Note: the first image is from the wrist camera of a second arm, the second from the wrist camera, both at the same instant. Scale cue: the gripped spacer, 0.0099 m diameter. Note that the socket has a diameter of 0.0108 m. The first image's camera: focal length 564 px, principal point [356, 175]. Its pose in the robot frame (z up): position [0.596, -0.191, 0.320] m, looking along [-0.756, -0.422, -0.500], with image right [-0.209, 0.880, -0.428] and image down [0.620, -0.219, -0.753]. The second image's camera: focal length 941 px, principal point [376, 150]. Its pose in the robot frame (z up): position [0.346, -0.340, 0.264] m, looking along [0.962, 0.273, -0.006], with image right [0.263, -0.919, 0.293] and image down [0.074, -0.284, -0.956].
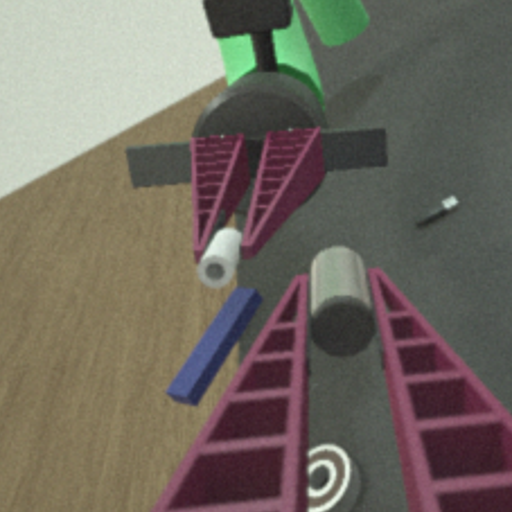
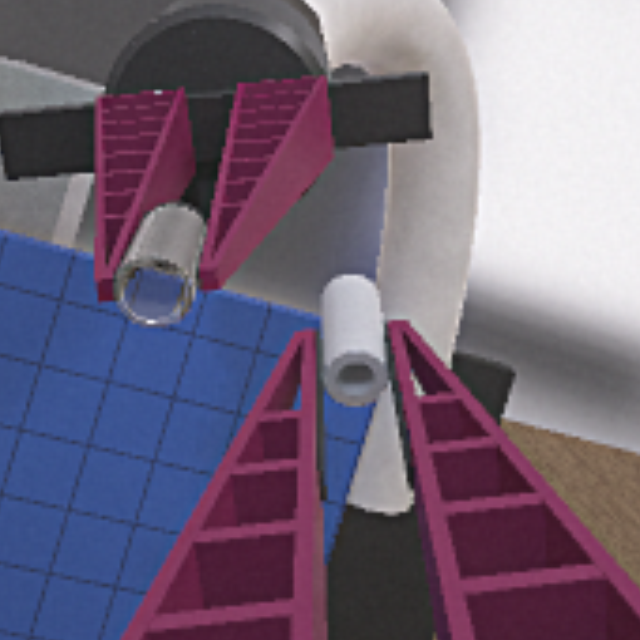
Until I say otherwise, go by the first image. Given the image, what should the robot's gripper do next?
Swing the gripped spacer's back end 3° nearer to the camera, pivoting on its leading end. Shift the gripped spacer 33.2 mm to the right and 9.6 mm nearer to the camera. Then push it straight in.
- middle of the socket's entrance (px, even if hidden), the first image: [337, 270]
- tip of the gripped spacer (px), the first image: [215, 271]
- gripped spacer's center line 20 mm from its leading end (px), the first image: [227, 246]
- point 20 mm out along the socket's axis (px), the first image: [335, 241]
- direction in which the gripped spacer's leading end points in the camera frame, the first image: [0.05, 0.23, -0.97]
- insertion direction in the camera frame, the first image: [0.07, 0.29, -0.96]
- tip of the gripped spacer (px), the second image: [350, 300]
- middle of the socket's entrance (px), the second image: [153, 292]
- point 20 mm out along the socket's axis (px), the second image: [133, 345]
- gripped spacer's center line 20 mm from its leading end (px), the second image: [354, 364]
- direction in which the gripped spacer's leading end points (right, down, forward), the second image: [-0.06, -0.33, 0.94]
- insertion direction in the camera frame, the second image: [-0.07, -0.27, 0.96]
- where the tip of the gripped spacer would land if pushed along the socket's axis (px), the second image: [348, 279]
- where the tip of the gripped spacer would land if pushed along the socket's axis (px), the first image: [209, 286]
